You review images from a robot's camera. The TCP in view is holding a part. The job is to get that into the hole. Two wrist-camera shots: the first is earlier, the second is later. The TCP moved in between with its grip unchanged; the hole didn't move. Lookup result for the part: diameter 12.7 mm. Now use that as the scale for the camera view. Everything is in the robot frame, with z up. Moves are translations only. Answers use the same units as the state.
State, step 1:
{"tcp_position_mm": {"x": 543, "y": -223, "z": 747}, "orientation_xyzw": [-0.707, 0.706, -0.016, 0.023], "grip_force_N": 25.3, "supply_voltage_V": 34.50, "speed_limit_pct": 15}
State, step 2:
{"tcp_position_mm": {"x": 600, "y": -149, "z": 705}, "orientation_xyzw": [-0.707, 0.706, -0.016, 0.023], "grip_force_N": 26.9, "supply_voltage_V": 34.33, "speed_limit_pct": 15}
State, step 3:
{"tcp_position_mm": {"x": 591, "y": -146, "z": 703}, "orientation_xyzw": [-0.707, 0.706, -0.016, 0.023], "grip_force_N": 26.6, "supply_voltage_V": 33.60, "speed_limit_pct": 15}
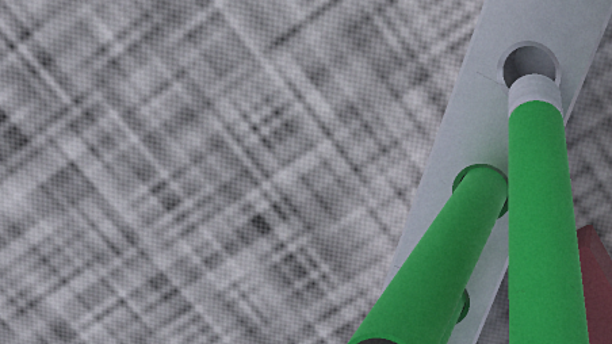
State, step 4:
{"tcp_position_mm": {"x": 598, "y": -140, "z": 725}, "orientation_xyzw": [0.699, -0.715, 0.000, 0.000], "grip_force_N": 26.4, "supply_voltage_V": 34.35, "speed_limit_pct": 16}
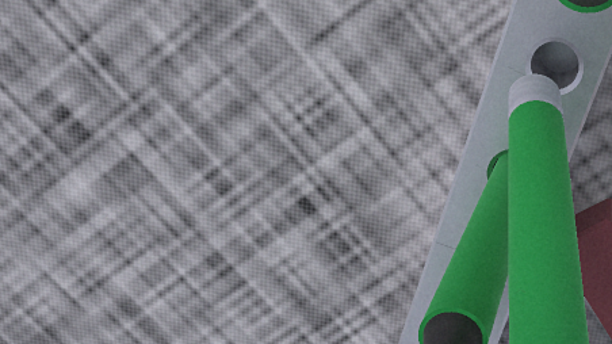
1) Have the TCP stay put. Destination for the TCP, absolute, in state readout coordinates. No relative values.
{"x": 598, "y": -140, "z": 725}
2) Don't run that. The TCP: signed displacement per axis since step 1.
{"x": 55, "y": 83, "z": -22}
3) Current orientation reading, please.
[0.699, -0.715, 0.000, 0.000]
